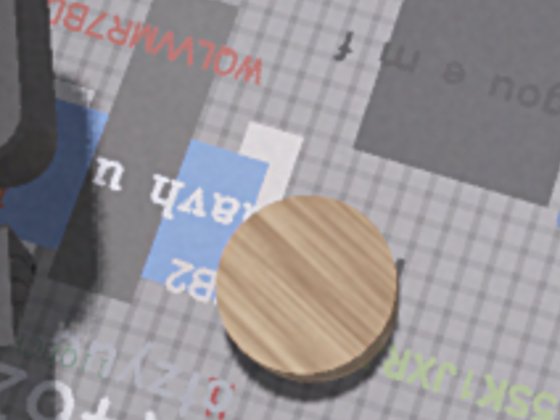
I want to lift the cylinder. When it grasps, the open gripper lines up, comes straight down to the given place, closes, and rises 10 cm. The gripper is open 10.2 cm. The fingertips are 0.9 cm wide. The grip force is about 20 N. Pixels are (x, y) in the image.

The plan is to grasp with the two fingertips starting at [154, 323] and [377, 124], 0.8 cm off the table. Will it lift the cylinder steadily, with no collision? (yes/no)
no
